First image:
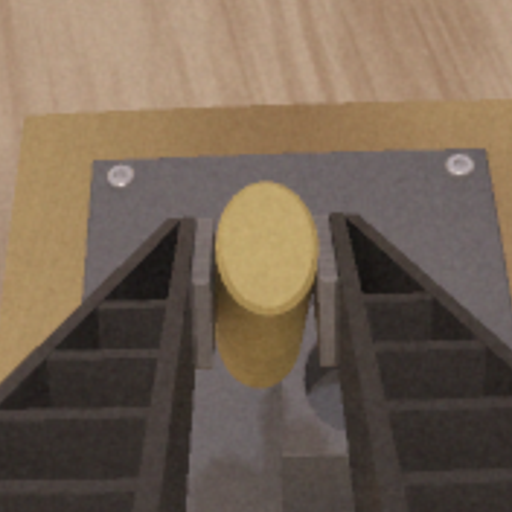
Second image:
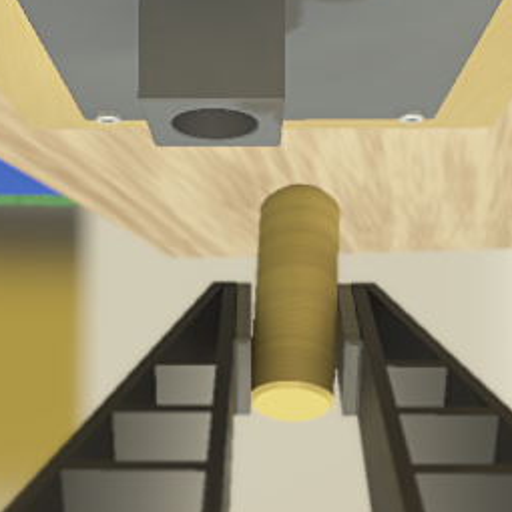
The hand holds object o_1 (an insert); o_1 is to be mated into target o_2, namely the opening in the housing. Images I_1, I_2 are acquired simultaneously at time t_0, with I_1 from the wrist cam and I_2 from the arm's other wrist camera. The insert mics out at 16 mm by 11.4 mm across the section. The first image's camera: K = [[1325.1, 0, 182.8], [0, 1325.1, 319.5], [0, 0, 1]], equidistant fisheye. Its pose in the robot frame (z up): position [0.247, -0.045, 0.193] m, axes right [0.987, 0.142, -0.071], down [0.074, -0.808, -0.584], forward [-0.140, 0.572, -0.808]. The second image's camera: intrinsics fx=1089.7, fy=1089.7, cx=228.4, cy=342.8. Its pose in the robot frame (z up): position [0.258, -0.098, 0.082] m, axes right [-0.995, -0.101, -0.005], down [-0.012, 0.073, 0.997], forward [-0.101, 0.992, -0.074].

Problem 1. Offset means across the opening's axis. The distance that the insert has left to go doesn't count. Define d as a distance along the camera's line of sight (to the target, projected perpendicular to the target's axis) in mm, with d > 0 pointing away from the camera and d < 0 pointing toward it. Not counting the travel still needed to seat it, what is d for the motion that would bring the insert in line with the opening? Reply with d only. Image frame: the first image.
0.9

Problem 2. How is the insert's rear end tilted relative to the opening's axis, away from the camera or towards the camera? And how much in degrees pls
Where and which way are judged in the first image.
towards, 16°

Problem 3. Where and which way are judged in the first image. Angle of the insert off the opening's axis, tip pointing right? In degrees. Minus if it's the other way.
-4

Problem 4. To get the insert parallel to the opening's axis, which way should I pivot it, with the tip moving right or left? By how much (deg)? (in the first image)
right, 4°
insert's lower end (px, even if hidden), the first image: (258, 331)
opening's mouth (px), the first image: (349, 377)
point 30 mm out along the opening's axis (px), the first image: (356, 240)
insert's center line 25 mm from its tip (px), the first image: (266, 259)
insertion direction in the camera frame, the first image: [0.07, 0.58, 0.81]
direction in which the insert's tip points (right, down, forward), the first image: [0.02, 0.33, 0.94]
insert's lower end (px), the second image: (300, 209)
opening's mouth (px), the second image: (214, 125)
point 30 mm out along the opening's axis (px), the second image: (213, 332)
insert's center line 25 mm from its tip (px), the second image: (292, 374)
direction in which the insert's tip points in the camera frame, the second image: [0.06, -0.93, 0.35]
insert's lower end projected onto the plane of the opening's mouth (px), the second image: (300, 125)
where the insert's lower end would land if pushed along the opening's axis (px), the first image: (260, 382)

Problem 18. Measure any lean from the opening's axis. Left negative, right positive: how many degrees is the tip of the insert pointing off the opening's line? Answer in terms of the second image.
3°

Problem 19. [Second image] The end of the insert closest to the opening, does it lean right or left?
It leans right.
